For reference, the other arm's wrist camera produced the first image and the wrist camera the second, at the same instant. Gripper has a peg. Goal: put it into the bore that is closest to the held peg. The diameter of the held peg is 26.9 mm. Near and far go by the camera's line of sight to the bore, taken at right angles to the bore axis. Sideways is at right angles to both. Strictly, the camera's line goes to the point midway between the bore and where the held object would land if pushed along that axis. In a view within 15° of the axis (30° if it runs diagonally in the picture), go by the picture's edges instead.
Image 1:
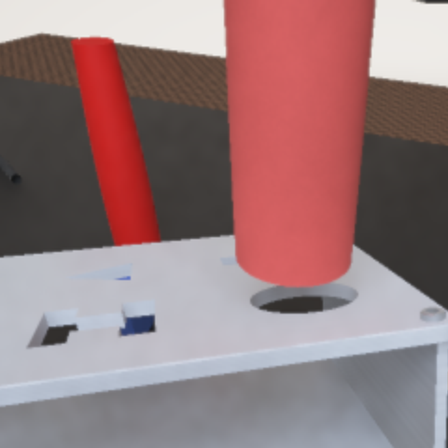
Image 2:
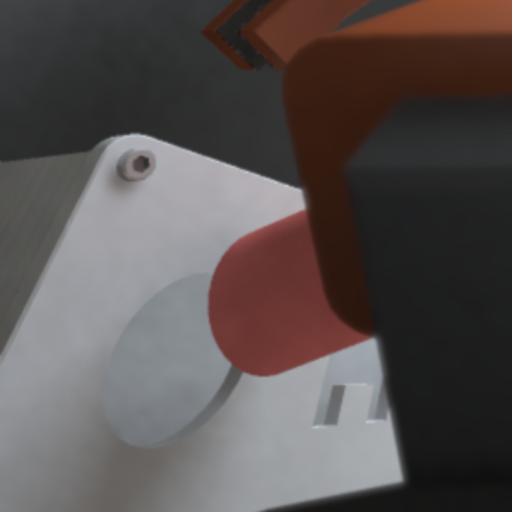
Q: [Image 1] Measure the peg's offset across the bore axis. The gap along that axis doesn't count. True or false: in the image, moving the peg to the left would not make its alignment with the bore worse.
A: False
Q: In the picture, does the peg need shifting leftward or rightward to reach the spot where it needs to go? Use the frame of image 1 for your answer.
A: It needs shifting rightward.
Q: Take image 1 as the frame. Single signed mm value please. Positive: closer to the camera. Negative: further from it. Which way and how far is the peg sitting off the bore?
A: 10.0
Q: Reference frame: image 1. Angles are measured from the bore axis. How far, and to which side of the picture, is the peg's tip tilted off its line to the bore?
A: 6° to the left
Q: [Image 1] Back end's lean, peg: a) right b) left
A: a
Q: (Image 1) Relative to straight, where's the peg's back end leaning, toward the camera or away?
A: It's leaning toward the camera.
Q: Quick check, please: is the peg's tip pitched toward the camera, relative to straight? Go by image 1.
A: No
